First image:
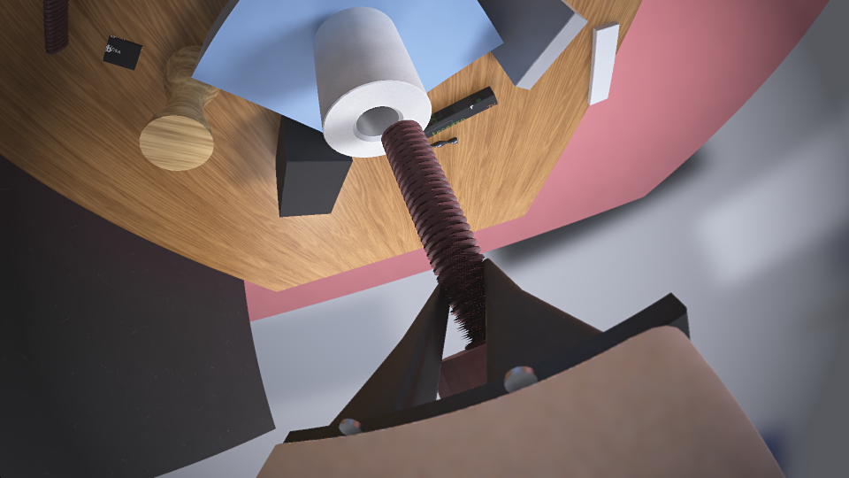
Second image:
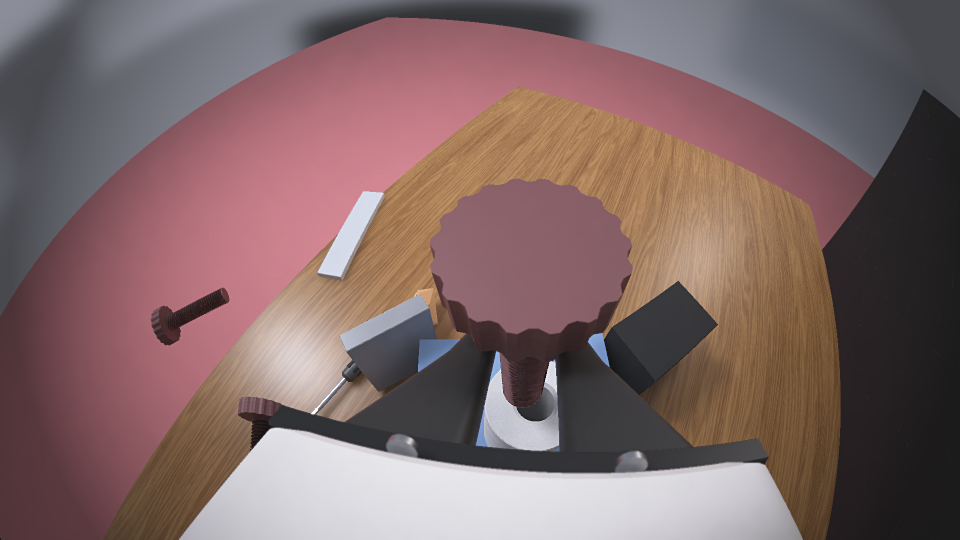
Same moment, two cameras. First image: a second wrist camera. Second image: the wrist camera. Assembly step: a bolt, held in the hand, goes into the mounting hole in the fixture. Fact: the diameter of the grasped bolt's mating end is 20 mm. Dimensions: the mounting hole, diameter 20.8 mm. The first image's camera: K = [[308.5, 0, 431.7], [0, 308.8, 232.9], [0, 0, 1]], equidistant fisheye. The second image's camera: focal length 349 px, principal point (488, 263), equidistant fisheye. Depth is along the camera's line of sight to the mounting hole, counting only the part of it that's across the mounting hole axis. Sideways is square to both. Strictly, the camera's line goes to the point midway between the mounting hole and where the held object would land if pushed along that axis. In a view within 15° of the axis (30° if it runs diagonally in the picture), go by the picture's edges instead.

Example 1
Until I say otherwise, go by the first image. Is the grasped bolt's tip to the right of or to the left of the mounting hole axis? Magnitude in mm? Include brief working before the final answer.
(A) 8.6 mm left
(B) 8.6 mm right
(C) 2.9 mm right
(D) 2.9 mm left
Tip at (401, 134), mounting hole at (378, 125)
Gap along the axis ≈ 9.9 mm
Pushed straight in, it lands at (396, 119)
Its miss has a component of 18.4 px to the right
Scale that way ≈ 2.13 px/mm
Offset = 18.4 / 2.13 = 8.6 mm
=> B
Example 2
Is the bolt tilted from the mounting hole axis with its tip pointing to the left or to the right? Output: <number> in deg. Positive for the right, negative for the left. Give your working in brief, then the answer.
Tip at (401, 134)
50 mm back along its center line: (443, 228)
If it were straight, that would be at (434, 233)
The difference has a component of 9.4 px to the right
At about 2.62 px/mm, that's 9.4 / 2.62 = 3.6 mm
Its tail end leans asin(3.6 / 50) = 4° that way, so its tip points to the left
=> -4
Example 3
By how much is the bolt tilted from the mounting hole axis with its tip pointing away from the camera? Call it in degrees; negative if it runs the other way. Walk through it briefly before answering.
If it were straight, the bolt would be seen about 52° from end-on
It's seen about 50° from end-on
Its tail end leans 52 - 50 = 2° nearer to the camera, so its tip points further from the camera
=> 2
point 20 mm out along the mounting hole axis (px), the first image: (388, 157)
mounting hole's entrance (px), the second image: (535, 401)
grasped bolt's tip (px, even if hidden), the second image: (522, 389)
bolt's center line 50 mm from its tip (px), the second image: (525, 349)
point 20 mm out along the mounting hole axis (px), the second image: (541, 390)
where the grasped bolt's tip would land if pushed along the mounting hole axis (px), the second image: (520, 395)
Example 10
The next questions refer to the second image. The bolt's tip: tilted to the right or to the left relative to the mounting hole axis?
right
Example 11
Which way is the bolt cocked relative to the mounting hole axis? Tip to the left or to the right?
right
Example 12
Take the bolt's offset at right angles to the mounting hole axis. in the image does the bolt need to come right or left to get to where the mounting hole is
right
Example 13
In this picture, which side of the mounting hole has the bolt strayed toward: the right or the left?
It has strayed toward the left.
